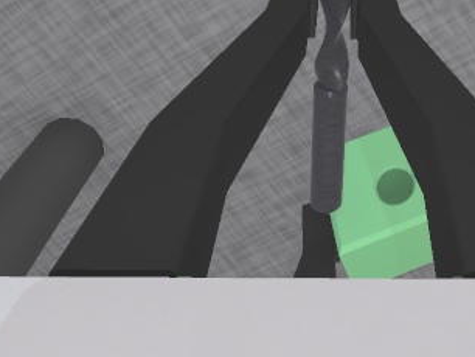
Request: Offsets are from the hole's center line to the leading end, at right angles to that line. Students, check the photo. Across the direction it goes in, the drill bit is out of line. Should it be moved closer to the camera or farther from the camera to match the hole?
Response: Farther

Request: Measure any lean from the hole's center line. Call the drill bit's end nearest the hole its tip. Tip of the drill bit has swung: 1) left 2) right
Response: 1

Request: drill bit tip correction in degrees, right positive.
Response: 19

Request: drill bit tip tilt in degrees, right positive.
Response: -19

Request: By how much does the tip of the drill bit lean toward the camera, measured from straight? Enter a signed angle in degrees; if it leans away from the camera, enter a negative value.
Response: 11°

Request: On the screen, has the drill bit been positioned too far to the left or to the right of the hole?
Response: It has been positioned too far to the left.

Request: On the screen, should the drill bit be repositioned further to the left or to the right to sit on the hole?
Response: It should be repositioned further to the right.
